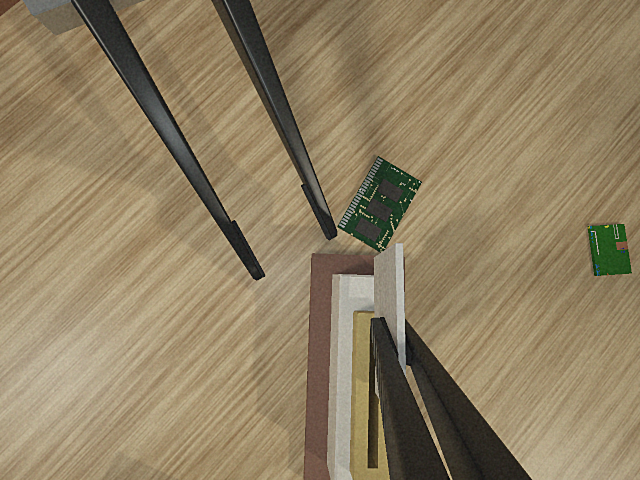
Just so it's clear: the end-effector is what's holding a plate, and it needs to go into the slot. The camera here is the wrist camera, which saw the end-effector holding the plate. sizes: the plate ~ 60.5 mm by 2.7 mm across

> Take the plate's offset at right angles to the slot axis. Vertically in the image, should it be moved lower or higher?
Lower
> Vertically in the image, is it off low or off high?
High
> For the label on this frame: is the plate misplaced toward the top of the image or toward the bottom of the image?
Top
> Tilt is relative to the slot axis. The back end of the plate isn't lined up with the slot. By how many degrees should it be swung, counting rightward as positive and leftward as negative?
+5°
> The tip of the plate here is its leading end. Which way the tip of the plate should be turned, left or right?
It should be turned to the left.
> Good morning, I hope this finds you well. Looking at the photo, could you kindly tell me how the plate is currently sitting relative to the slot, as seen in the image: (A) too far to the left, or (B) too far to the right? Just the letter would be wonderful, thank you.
B
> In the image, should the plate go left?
Yes
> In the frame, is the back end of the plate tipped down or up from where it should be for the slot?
up
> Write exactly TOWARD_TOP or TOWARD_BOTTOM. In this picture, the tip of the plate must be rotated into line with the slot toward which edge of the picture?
TOWARD_TOP
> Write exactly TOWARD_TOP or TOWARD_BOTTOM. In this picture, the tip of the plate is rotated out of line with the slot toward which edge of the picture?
TOWARD_BOTTOM
